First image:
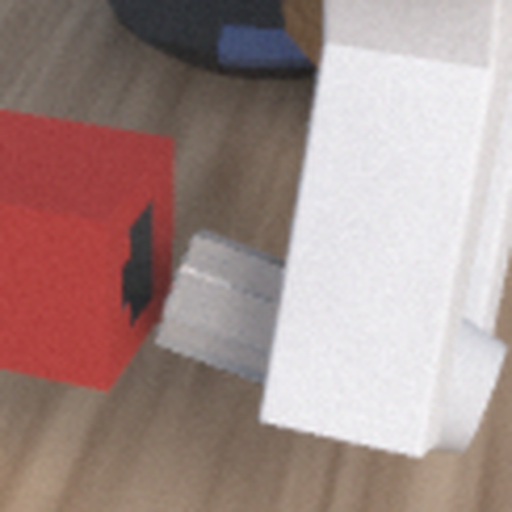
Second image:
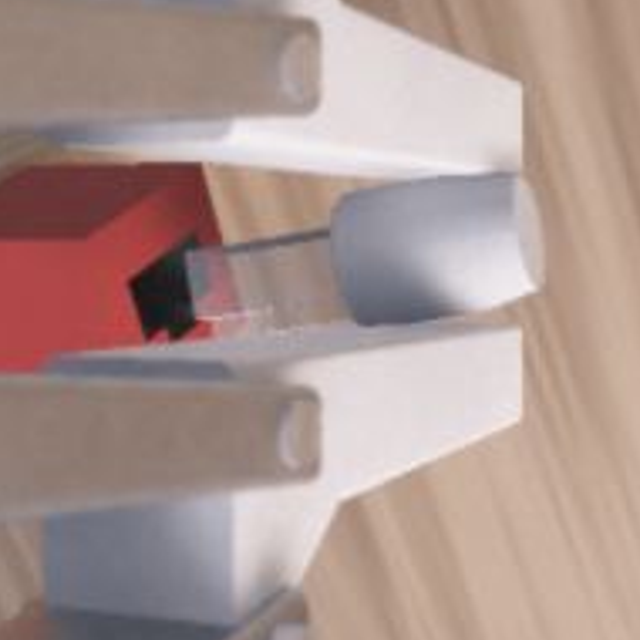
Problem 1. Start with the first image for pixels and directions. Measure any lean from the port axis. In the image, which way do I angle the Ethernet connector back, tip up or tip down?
Tip down

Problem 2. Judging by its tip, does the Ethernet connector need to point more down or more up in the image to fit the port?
down

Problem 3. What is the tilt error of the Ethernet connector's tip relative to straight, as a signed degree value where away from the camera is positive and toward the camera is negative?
-11°

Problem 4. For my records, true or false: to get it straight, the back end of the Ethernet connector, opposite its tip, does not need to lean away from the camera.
True

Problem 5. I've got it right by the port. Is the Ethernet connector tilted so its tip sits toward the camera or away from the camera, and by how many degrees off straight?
Tip toward the camera, 11°

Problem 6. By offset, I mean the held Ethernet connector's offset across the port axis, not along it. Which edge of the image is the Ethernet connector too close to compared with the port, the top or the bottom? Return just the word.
bottom
